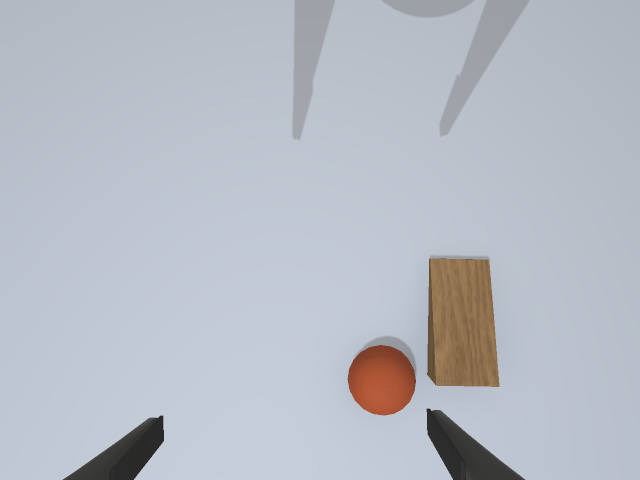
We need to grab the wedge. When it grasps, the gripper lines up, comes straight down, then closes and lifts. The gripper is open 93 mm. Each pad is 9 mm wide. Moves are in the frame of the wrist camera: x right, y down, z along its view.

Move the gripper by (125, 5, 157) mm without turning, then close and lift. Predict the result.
It's held firmly, and lifts cleanly.

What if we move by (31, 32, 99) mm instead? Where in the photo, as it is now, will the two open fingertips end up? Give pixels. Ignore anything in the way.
(280, 404) and (435, 399)

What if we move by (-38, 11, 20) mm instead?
(88, 432) and (318, 426)

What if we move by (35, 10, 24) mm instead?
(272, 425) and (497, 419)

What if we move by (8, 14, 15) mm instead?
(199, 446) and (437, 440)
